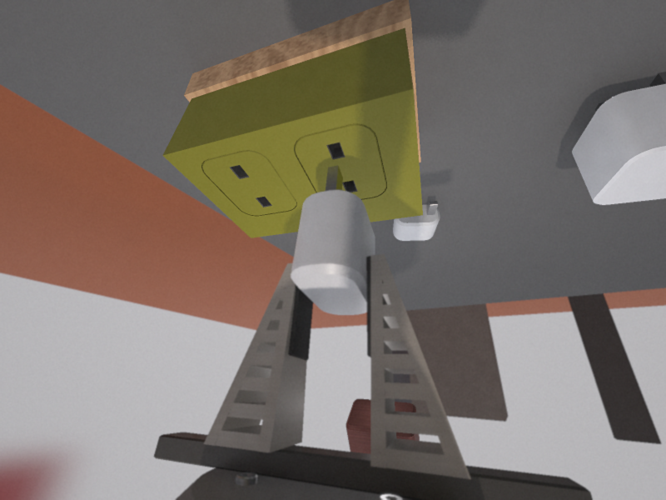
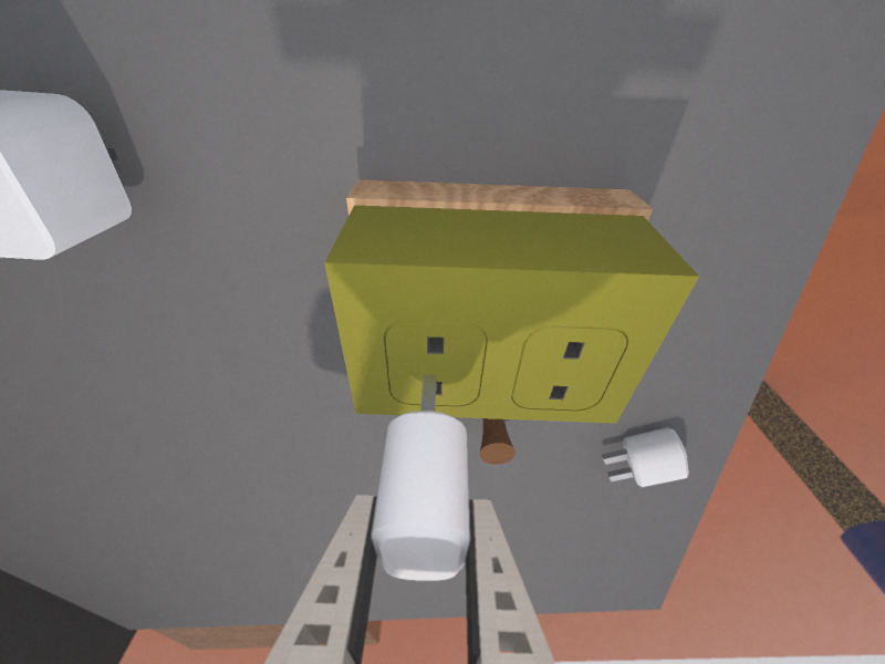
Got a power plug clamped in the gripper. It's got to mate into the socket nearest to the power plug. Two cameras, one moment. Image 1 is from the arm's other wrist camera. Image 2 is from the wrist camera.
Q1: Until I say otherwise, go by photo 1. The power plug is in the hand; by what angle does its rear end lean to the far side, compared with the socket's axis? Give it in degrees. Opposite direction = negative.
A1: -2
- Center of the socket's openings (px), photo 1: [343, 170]
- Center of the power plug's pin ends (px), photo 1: [343, 191]
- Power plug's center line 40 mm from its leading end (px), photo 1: [337, 279]
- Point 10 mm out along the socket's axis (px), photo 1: [342, 187]
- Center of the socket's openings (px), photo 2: [435, 368]
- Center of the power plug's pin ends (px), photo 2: [429, 401]
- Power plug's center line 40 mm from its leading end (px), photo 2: [422, 531]
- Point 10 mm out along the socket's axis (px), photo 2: [433, 389]
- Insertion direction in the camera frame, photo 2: [0.02, -0.65, 0.76]
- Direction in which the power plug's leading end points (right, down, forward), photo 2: [0.02, -0.69, 0.73]
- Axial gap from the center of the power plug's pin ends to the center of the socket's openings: 13.6 mm
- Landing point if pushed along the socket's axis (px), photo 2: [431, 371]
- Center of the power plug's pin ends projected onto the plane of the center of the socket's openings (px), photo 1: [345, 167]
